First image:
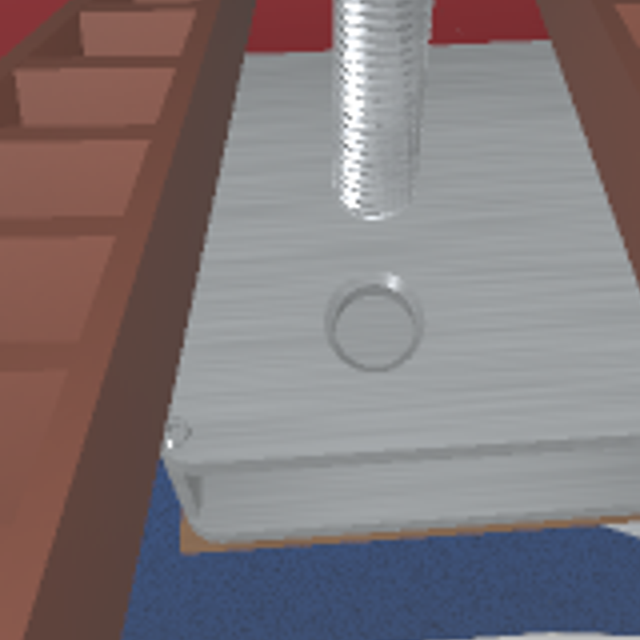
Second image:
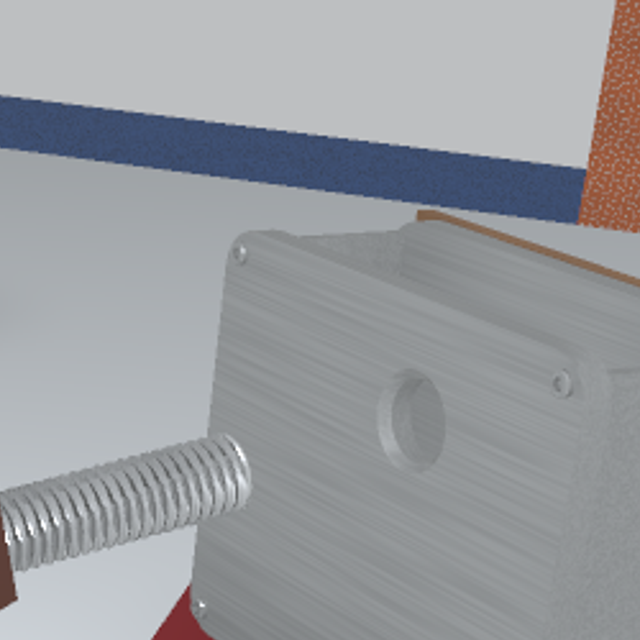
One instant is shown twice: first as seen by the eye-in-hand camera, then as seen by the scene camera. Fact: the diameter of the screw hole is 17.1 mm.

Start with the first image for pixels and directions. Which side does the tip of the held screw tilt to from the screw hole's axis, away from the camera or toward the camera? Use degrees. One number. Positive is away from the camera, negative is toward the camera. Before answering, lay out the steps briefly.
Tip at (373, 186)
30 mm back along its center line: (380, 68)
If it were straight, that would be at (373, 90)
The difference has a component of 23.3 px away from the camera
At about 4.95 px/mm, that's 23.3 / 4.95 = 4.7 mm
Its tail end leans asin(4.7 / 30) = 9° that way, so its tip points toward the camera
Final answer: -9

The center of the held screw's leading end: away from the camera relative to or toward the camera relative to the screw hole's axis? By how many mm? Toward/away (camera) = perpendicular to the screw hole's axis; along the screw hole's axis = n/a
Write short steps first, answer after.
The first image: tip at (373, 186), screw hole at (374, 320)
The second image: tip at (232, 472), screw hole at (410, 421)
Let g be the gap along the axis, d the offset away from the first image's camera, and s the offset to the right in the first image
s ≈ -0.2 mm
In the first image it looks 22.6 mm out along the axis: 0.4 g + 0.92 d = 22.6
In the second image it looks 34.3 mm out along the axis: 0.77 g + 0.27 d + 0.57 s = 34.3
Solving: g = 42.6 mm, d = 6.1 mm
Final answer: 6.1 mm away
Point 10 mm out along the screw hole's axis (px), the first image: (374, 298)
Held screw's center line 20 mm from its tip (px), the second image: (141, 496)
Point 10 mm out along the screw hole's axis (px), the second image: (371, 426)
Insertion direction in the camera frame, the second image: [0.88, -0.13, 0.46]
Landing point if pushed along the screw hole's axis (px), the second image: (405, 451)
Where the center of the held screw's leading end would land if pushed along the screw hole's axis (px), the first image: (373, 291)

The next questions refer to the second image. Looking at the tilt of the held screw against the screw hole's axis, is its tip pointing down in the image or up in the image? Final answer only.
Up
